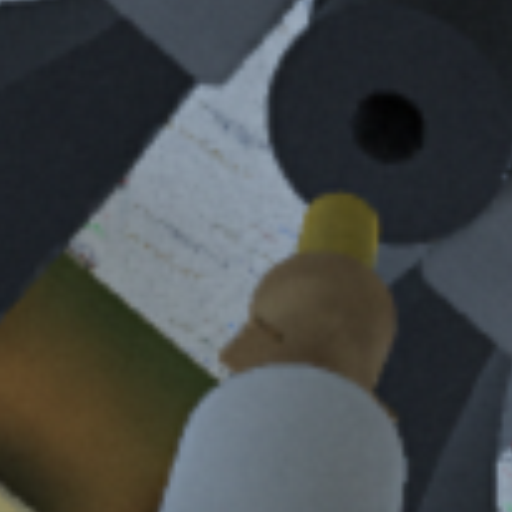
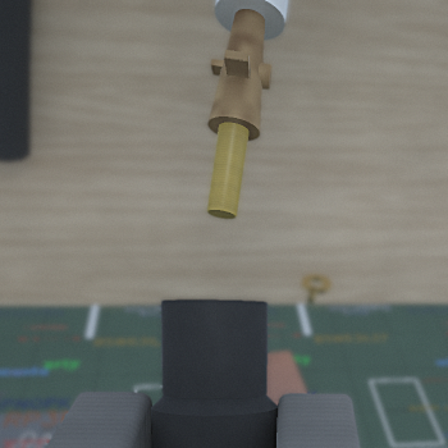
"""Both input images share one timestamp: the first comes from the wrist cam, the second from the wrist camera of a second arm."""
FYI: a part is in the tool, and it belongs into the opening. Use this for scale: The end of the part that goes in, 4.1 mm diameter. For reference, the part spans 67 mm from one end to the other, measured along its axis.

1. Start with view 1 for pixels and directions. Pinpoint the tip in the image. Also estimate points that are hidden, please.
(340, 227)
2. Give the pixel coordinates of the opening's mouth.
(388, 127)
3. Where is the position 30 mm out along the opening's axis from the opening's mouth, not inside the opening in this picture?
(235, 348)
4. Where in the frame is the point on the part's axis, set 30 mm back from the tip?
(285, 500)
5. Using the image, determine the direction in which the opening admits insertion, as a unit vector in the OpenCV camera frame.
[0.18, -0.47, 0.87]
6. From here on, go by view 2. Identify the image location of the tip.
(221, 214)
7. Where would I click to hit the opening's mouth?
(215, 301)
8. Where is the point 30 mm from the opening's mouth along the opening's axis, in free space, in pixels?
(213, 73)
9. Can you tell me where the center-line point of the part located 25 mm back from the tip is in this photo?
(247, 32)
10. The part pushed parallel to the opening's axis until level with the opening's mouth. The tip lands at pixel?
(221, 301)
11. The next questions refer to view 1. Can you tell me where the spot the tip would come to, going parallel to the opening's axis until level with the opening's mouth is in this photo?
(391, 152)
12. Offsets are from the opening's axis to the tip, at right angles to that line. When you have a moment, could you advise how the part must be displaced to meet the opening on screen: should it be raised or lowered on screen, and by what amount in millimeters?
Raised, 1.5 mm
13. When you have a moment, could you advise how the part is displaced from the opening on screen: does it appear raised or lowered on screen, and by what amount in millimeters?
Lowered, 1.5 mm
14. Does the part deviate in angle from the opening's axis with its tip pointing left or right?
left
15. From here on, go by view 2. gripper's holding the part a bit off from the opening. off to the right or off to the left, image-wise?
to the right
